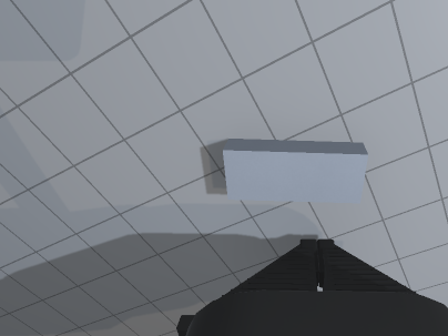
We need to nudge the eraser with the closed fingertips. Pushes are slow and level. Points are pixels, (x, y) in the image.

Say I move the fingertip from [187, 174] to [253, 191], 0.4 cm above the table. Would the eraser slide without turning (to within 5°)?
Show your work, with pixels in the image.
In the image, it goes mostly right.
The center of mass is at [295, 171].
The push's line passes below the center of mass.
Pushing right, below the center of mass, turns it counterclockwise.
Answer: No.
